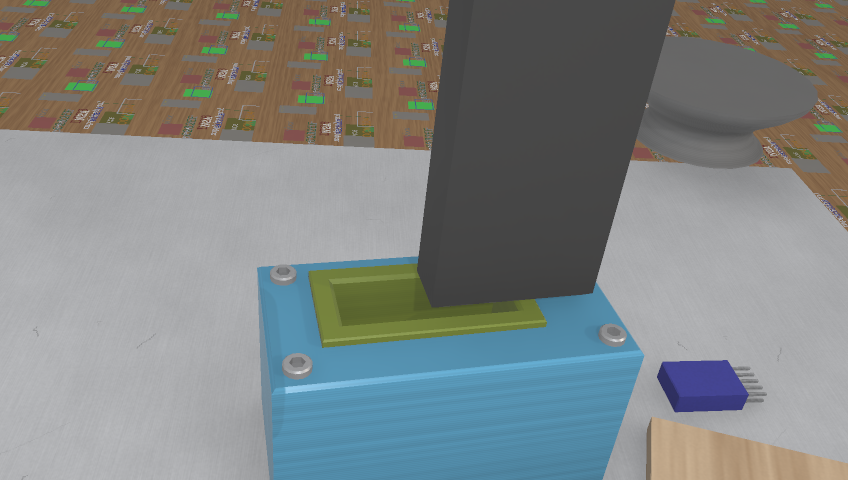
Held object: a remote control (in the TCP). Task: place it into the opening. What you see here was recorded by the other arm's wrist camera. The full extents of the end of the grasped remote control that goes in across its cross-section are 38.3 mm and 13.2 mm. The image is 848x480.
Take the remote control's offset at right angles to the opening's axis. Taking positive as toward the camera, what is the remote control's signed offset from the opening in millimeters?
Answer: -7.1 mm
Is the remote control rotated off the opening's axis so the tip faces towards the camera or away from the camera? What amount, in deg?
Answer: 0°
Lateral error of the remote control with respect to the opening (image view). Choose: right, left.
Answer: Right
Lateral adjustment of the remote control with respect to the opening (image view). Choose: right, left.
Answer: Left
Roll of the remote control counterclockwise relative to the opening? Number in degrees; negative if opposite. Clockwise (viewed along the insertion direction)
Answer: +1
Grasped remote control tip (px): [503, 286]
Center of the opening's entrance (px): [425, 294]
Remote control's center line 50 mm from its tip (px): [544, 83]
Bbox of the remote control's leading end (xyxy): [423, 267, 583, 307]
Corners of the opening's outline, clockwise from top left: [332, 281], [499, 269], [519, 308], [342, 323]
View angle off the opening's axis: 52°
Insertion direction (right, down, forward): [-0.09, 0.82, 0.57]
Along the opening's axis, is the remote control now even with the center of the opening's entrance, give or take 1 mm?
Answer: Yes
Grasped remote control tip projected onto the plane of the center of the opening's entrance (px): [503, 287]
